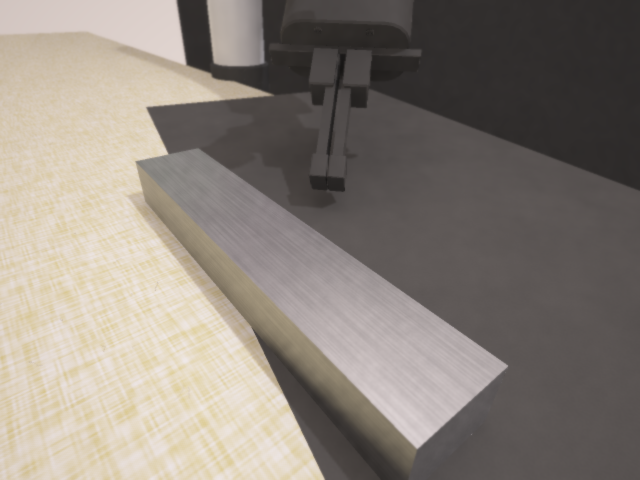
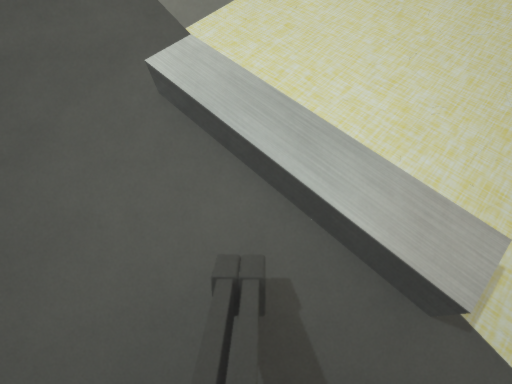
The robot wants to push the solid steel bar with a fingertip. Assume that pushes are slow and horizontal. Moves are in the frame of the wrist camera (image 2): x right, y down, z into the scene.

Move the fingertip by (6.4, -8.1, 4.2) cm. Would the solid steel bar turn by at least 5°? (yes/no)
yes

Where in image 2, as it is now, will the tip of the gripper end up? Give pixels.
(348, 123)

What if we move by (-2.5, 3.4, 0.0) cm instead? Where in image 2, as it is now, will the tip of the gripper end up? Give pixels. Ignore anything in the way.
(187, 346)

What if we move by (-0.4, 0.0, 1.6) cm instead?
(235, 263)
